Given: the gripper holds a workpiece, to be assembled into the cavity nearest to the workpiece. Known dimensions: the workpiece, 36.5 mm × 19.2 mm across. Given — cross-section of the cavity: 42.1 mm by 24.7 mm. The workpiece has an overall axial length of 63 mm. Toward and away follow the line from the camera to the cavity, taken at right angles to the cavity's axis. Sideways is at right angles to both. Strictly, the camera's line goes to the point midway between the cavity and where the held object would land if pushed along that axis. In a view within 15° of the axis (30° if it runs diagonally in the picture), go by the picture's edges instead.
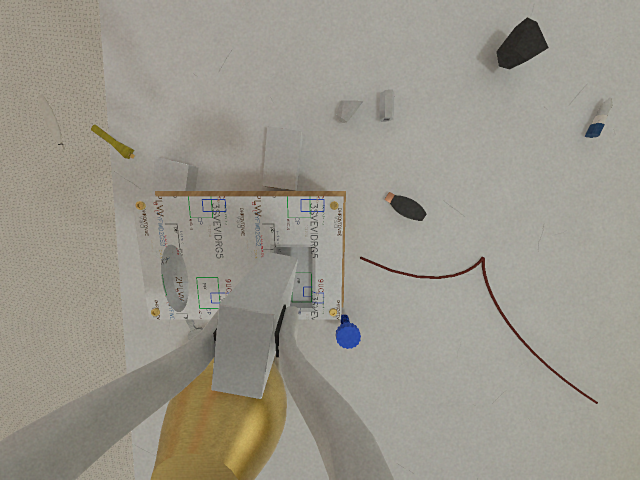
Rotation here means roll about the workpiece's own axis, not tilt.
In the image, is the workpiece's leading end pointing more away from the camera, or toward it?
Away
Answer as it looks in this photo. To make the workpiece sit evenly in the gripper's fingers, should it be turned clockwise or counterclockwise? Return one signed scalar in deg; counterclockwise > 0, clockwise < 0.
11
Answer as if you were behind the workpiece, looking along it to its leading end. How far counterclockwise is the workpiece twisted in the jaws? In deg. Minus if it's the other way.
-11
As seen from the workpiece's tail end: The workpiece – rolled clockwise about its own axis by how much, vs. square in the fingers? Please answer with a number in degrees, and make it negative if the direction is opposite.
11
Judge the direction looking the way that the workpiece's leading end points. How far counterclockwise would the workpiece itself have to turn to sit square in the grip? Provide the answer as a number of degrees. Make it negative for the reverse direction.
11
